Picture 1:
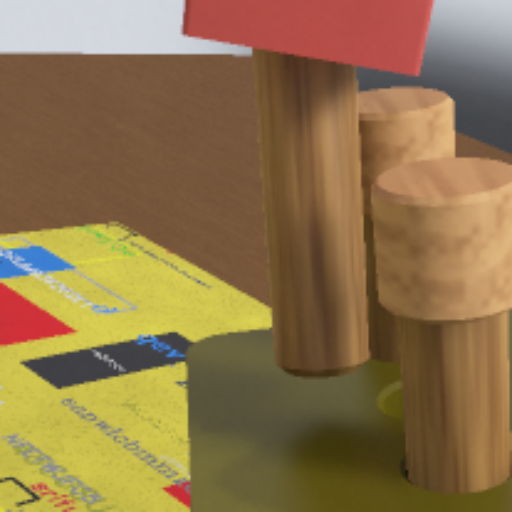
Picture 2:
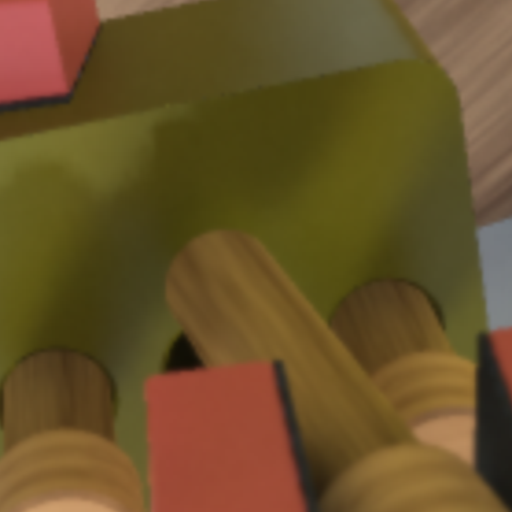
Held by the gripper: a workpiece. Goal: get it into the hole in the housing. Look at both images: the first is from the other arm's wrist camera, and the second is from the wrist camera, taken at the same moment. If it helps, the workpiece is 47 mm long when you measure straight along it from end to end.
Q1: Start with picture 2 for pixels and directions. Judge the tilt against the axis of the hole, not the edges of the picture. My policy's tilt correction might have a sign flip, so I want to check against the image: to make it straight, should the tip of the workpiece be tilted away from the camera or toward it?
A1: The tip should be tilted away from the camera.
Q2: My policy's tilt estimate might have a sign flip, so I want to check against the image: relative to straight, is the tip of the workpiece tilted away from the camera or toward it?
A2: The tip is tilted toward the camera.
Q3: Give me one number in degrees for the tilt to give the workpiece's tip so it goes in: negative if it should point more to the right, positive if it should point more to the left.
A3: -10°
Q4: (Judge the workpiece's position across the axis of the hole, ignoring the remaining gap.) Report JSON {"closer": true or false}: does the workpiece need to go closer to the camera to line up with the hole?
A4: {"closer": false}
